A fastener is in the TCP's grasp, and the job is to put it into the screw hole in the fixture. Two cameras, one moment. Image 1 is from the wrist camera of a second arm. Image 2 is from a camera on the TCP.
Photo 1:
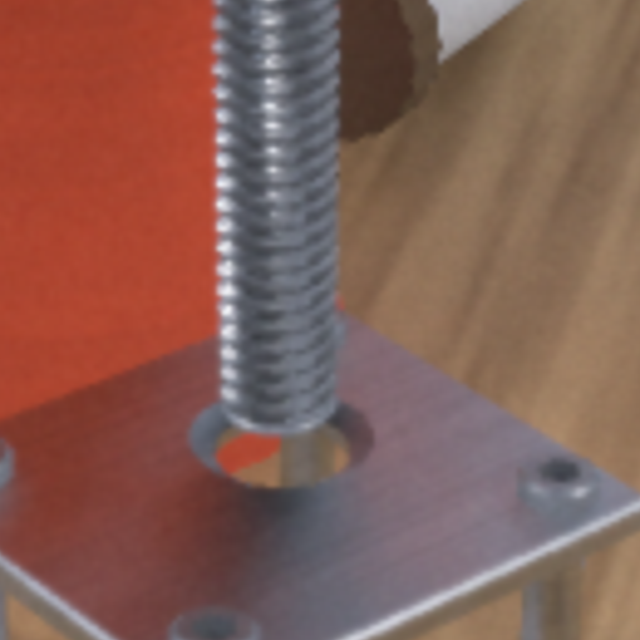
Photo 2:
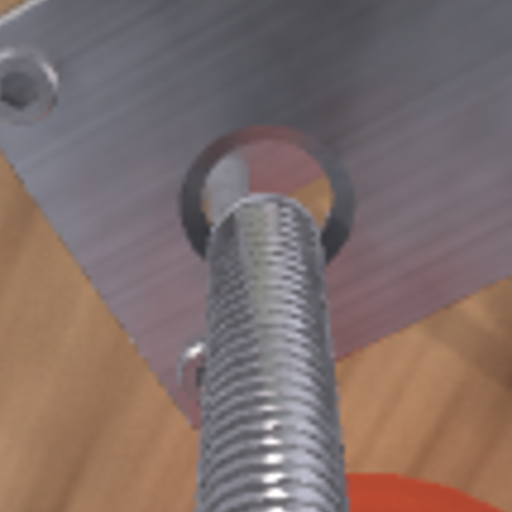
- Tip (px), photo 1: (278, 406)
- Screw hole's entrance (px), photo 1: (282, 436)
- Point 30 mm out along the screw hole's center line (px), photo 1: (284, 111)
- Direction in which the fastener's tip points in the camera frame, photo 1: [-0.02, 0.82, 0.57]
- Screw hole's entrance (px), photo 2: (267, 207)
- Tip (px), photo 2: (265, 242)
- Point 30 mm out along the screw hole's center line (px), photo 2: (264, 395)
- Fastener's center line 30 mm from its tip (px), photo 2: (269, 425)
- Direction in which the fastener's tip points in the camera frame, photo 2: [-0.02, -0.38, 0.93]
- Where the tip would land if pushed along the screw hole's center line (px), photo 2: (265, 235)
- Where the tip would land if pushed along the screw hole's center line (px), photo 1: (278, 419)
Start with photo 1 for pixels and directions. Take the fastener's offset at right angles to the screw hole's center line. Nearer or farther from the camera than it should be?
farther
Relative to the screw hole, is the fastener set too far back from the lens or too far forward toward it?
Too far back from the lens, 2.7 mm.
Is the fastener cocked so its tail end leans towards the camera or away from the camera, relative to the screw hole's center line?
Towards
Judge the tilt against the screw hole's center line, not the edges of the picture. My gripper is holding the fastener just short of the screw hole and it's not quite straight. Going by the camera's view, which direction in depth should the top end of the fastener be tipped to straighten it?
Away from the camera
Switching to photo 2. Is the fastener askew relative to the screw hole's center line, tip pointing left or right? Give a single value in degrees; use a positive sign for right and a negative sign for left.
-1
